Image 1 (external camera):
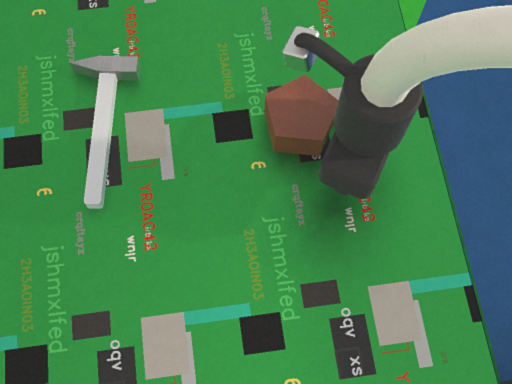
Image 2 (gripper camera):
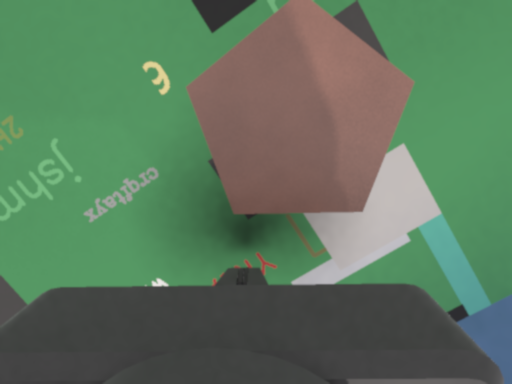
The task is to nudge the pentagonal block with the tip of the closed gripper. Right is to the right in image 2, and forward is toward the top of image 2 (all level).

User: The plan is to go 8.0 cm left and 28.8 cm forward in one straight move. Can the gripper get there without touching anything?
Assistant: No.
